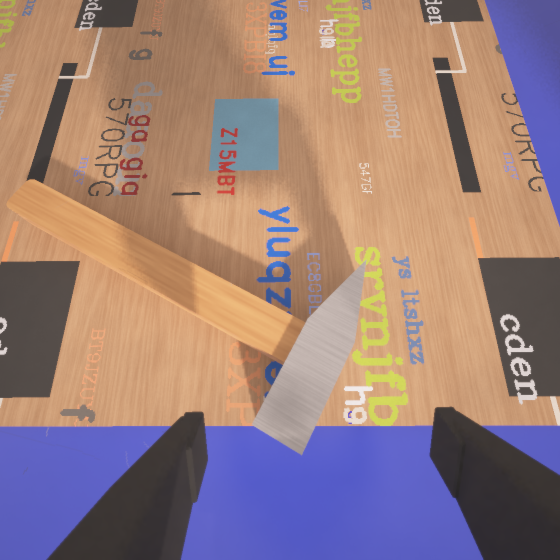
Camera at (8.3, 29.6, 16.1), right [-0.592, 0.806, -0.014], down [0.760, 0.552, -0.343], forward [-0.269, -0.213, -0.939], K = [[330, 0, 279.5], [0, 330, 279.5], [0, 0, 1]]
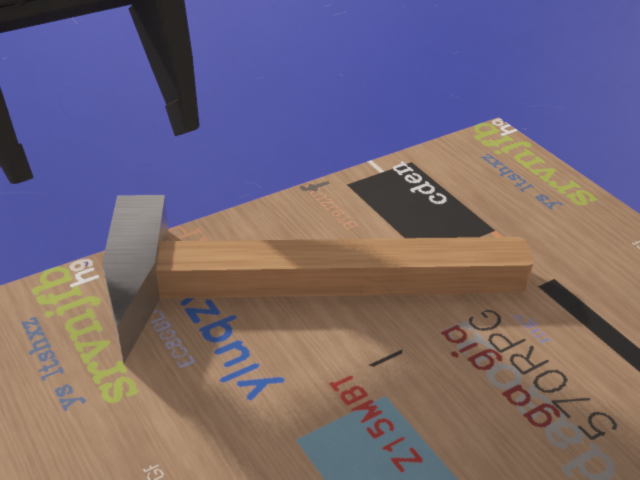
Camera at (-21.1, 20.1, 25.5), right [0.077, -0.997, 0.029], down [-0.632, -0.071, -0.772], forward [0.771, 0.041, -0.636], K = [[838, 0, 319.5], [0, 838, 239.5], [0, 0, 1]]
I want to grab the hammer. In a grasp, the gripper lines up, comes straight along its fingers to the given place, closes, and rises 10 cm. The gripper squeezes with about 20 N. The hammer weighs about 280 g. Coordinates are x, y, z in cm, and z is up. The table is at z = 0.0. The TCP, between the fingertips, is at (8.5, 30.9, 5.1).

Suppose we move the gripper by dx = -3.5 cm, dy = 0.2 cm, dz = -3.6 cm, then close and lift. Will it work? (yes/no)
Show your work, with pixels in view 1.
Open fingertips: (282, 358) and (439, 355)
Their height above the table: 1.4 cm
Way in: a finger hits the hammer at (270, 396).
Answer: no

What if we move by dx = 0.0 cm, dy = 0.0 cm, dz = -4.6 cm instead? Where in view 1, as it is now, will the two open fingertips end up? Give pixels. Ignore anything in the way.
(230, 425) and (387, 422)

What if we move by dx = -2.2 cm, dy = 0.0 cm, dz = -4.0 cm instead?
(259, 382) and (416, 379)
